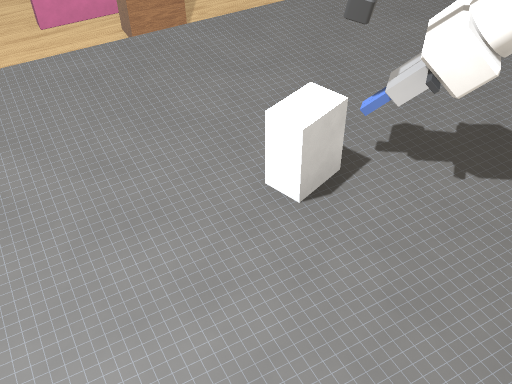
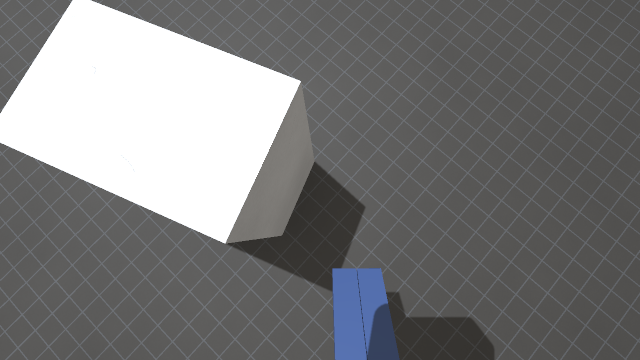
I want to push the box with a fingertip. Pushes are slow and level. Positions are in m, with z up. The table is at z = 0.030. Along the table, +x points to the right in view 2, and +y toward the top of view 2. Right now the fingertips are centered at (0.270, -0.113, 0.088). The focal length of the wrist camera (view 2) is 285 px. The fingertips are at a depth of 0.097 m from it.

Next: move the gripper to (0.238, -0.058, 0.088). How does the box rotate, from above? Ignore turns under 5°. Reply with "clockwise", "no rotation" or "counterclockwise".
counterclockwise

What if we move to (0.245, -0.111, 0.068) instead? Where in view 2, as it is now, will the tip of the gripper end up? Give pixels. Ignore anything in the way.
(290, 262)
